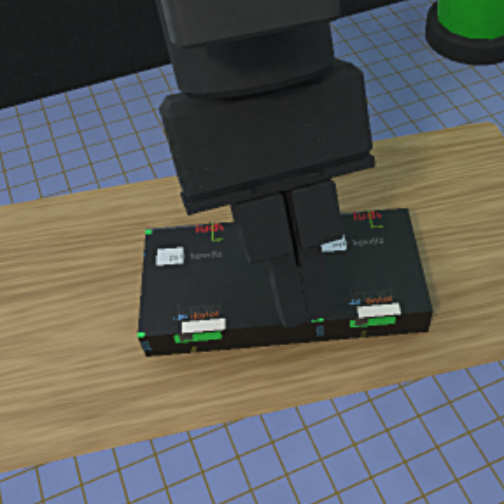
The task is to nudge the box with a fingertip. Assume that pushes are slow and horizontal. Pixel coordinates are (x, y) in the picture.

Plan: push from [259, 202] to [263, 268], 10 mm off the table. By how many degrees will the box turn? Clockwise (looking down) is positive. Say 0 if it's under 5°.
-17

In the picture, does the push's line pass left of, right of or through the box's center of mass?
Left of it

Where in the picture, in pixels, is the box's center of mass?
[283, 278]
